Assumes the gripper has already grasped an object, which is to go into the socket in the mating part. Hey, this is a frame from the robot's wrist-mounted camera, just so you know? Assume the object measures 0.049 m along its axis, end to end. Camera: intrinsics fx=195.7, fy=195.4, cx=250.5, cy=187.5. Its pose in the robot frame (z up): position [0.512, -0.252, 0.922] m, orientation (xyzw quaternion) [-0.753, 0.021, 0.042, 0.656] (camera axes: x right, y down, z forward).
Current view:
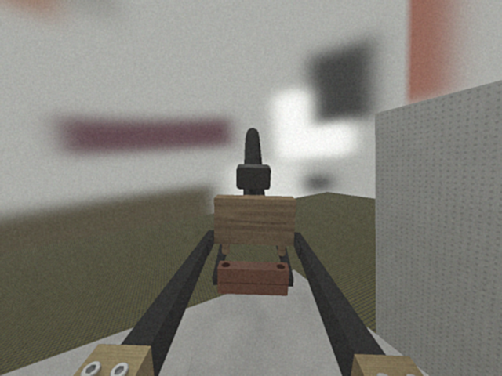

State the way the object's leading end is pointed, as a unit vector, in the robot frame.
[-0.11, 0.02, -0.99]

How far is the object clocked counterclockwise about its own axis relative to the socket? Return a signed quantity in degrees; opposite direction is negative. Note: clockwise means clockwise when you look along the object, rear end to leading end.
0.0

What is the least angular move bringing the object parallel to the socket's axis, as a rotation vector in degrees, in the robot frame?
[0, 0, 0]

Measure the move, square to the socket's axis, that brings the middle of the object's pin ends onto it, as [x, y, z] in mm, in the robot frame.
[0.0, 0.0, 0.0]
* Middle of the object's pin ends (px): (253, 253)
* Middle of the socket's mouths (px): (253, 265)
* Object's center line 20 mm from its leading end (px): (254, 231)
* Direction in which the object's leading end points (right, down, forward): [-0.02, 0.99, 0.16]
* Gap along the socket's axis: 11 mm
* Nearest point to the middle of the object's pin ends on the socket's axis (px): (253, 253)
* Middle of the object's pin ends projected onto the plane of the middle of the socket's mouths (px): (253, 265)
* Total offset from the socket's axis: 0 mm
